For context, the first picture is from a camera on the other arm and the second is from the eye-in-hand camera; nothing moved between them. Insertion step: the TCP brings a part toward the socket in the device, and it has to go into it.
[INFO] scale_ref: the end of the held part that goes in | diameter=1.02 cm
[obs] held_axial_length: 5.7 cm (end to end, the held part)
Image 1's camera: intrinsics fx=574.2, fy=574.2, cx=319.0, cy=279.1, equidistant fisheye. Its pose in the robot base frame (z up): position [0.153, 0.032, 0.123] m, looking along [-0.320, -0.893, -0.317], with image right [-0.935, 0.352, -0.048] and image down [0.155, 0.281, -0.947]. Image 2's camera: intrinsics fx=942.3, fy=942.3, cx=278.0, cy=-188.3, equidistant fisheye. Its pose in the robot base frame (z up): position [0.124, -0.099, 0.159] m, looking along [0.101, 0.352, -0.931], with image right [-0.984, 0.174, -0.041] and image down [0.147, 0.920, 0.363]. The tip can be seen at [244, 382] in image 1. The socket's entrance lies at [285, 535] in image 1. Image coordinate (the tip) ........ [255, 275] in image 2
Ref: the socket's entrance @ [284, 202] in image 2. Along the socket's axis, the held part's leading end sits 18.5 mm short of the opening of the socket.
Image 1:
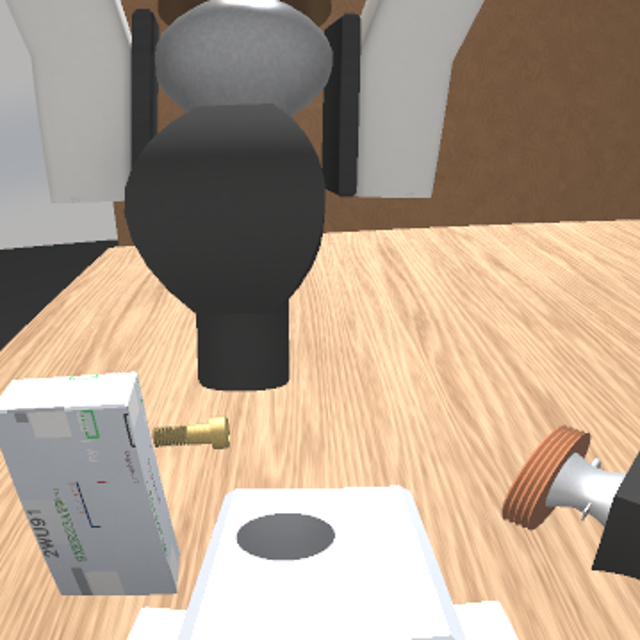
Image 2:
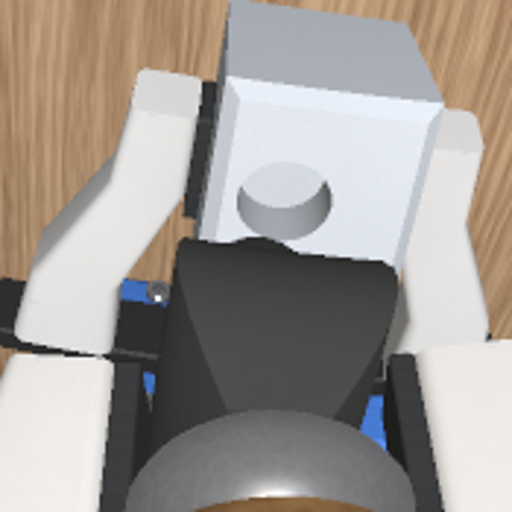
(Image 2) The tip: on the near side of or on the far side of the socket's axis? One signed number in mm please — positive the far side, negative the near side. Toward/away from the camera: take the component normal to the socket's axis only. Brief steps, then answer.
Image 2: tip at [255, 275], socket at [284, 202]
Image 1: tip at [244, 382], socket at [285, 535]
Let g be the gap along the axis, d the offset away from image 2's camera, and s the offset to the right in image 2
s ≈ -3.7 mm
In image 2 it looks 7.7 mm out along the axis: 0.52 g + 0.85 d + 0.03 s = 7.7
In image 1 it looks 17.0 mm out along the axis: 0.87 g - 0.49 d + 0.07 s = 17.0
Solving: g = 18.6 mm, d = -2.2 mm
So: -2.2
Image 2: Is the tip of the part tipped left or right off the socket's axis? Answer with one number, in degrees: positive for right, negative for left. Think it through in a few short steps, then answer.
Tip at [255, 275]
30 mm back along its center line: [267, 469]
If it were straight, that would be at [261, 485]
The difference has a component of 7.5 px right
At about 13.04 px/mm, that's 7.5 / 13.04 = 0.6 mm
Its tail end leans asin(0.6 / 30) = 1° that way, so its tip points left
So: -1
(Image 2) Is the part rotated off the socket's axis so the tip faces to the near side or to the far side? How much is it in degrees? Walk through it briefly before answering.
If it were straight, the part would be seen about 36° from end-on
It's seen about 32° from end-on
Its tail end leans 36 - 32 = 4° to the near side, so its tip points to the far side
So: 4 deg to the far side
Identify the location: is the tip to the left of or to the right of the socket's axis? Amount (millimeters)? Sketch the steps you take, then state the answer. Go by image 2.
Tip at [255, 275], socket at [284, 202]
Gap along the axis ≈ 18.5 mm
Pushed straight in, it lands at [253, 188]
Its miss has a component of 30.4 px left
Scale that way ≈ 8.22 px/mm
Offset = 30.4 / 8.22 = 3.7 mm
So: 3.7 mm left
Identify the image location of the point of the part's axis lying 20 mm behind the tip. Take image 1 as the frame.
[241, 202]
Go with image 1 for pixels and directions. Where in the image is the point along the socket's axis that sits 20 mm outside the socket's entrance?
[279, 373]
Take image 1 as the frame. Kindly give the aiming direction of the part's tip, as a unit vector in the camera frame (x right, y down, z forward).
[0.01, 1.00, 0.01]
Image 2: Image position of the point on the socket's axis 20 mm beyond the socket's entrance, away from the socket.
[292, 298]
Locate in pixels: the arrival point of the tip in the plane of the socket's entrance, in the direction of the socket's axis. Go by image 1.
[252, 529]
